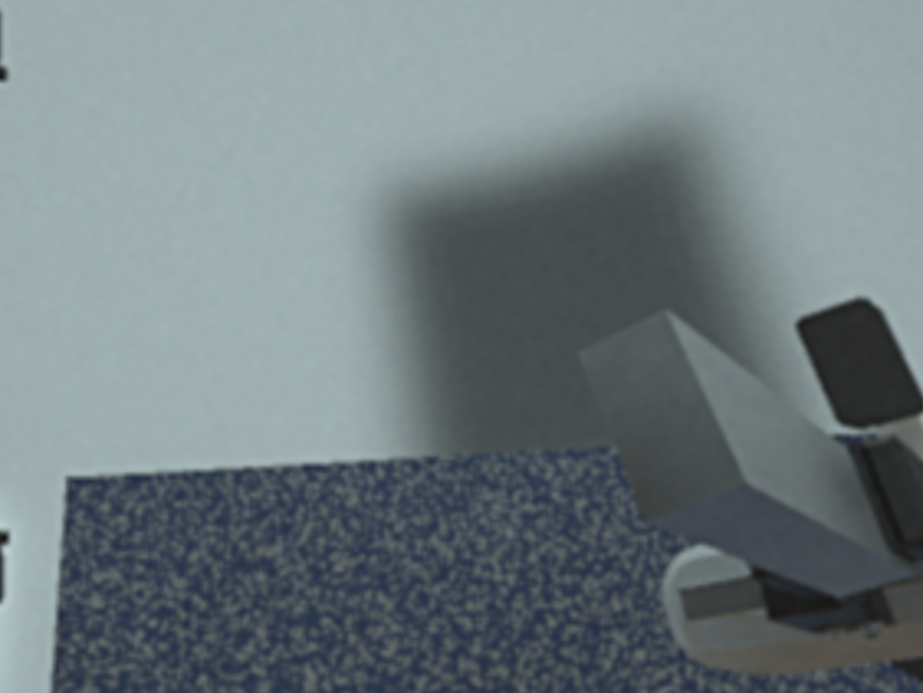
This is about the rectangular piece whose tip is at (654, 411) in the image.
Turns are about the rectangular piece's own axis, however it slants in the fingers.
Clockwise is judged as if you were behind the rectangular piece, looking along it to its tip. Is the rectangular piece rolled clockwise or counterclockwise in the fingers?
Clockwise
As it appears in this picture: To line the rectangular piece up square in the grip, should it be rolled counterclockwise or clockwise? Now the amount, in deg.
7° clockwise
